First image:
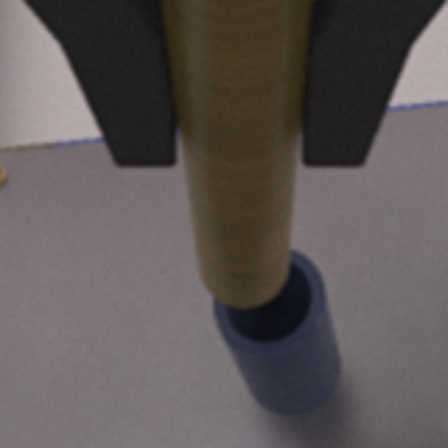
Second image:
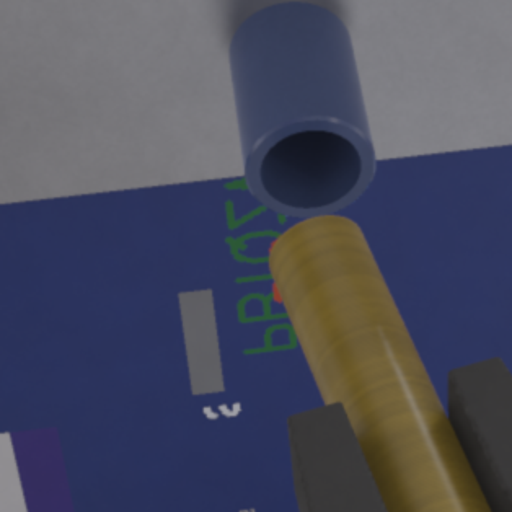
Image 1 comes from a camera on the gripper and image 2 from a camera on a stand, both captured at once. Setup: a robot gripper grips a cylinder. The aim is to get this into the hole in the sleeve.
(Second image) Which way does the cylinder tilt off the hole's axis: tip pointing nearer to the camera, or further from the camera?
Nearer
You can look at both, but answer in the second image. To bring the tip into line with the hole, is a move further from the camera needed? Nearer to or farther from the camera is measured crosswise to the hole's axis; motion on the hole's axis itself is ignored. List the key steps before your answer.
The second image: tip at [316, 252], hole at [310, 169]
The first image: tip at [243, 261], hole at [268, 299]
Let g be the gap along the axis, d the offset away from the second image's camera, and s the offset to the right in the second image
s ≈ -1.1 mm
In the second image it looks 10.6 mm out along the axis: 0.65 g + 0.76 d = 10.6
In the first image it looks 5.9 mm out along the axis: 0.47 g - 0.85 d - 0.24 s = 5.9
Solving: g = 14.6 mm, d = 1.4 mm
Answer: No
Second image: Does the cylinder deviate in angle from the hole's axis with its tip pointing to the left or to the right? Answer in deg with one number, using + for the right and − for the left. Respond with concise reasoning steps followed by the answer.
Tip at [316, 252]
30 mm back along its center line: [391, 422]
If it were straight, that would be at [344, 421]
The difference has a component of 45.5 px to the right
At about 8.41 px/mm, that's 45.5 / 8.41 = 5.4 mm
Its back end leans asin(5.4 / 30) = 10° that way, so its tip points to the left
Answer: -10
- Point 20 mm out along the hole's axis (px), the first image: [242, 228]
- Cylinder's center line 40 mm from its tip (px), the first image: [238, 71]
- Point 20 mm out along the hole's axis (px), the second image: [328, 270]
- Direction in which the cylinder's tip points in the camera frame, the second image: [-0.33, -0.66, 0.67]
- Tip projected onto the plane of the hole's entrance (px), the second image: [304, 179]
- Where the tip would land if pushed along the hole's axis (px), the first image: [261, 310]
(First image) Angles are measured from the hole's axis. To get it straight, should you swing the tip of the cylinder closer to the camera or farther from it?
closer
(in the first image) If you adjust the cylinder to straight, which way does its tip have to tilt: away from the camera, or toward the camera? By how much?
Toward the camera, 7 degrees
